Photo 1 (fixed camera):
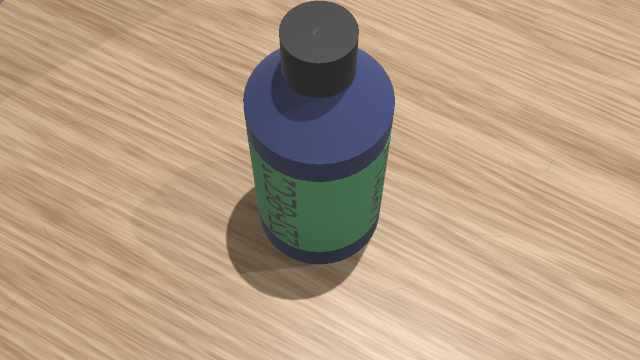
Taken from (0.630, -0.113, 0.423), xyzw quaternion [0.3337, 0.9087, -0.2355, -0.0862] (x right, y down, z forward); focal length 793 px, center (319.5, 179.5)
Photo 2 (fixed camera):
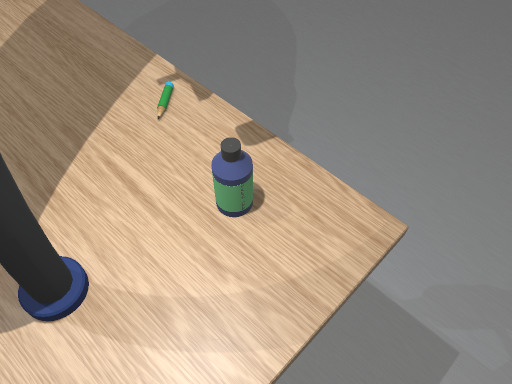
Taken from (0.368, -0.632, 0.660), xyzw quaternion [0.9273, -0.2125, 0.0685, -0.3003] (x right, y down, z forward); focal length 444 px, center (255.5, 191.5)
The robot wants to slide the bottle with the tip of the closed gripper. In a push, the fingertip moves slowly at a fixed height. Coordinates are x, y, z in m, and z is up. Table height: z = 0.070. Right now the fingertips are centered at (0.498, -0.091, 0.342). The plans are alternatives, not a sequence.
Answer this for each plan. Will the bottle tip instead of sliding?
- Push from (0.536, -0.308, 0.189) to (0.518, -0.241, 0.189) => Yes
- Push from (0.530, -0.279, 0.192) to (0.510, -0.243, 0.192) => Yes
